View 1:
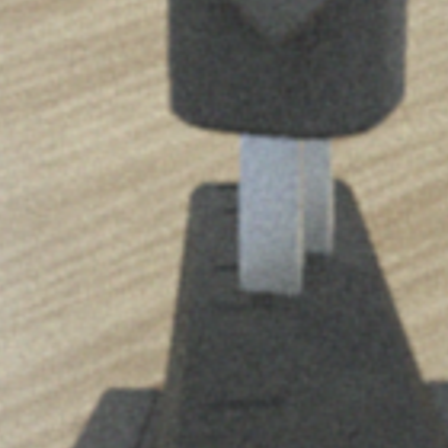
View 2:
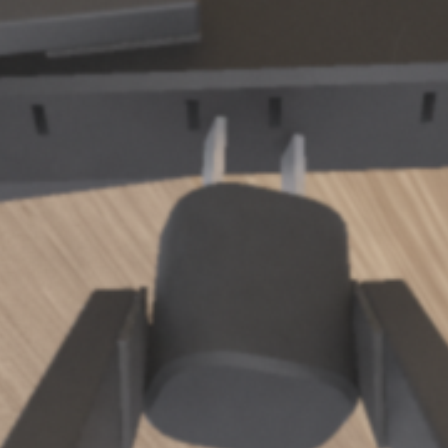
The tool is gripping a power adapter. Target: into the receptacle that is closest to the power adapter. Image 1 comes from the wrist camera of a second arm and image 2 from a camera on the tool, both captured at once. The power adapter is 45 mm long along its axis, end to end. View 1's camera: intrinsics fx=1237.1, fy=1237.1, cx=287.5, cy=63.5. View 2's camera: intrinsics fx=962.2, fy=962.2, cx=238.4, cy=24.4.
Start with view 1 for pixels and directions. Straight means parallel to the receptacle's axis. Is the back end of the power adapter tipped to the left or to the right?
right
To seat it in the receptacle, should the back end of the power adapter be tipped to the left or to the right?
left
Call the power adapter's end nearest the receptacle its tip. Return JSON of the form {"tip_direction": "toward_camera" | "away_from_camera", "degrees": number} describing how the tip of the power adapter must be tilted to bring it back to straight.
{"tip_direction": "toward_camera", "degrees": 3}
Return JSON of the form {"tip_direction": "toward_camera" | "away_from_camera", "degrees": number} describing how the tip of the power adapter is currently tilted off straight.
{"tip_direction": "away_from_camera", "degrees": 3}
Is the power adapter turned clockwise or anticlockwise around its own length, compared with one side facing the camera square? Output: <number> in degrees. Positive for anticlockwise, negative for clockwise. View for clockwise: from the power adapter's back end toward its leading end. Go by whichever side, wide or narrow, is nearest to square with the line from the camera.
-16
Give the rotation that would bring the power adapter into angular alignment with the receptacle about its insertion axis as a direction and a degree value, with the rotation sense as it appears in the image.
anticlockwise 19 deg
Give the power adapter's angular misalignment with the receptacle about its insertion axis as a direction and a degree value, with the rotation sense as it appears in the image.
clockwise 19 deg
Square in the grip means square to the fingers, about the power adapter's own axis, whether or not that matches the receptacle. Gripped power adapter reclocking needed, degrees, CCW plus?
+19°
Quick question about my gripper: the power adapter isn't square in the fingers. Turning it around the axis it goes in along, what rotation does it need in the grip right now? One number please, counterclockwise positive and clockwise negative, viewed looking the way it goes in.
19°
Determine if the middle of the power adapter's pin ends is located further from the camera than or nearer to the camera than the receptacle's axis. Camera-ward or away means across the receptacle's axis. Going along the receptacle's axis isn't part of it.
further
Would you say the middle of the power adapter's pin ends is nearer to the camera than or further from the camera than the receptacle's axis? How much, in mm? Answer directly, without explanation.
3.1 mm further
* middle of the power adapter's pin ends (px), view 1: (287, 271)
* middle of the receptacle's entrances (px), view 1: (243, 286)
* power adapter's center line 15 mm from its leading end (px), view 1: (289, 139)
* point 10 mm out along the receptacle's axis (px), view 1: (241, 196)
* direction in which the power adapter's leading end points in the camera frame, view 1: [-0.01, 0.98, 0.20]
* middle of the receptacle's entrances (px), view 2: (234, 113)
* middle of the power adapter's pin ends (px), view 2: (254, 137)
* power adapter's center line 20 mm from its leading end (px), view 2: (252, 243)
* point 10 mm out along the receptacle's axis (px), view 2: (235, 162)
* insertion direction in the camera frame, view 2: [-0.02, -0.65, 0.76]
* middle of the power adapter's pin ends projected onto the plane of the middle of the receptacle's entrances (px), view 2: (254, 135)
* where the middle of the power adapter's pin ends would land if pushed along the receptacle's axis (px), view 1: (287, 275)
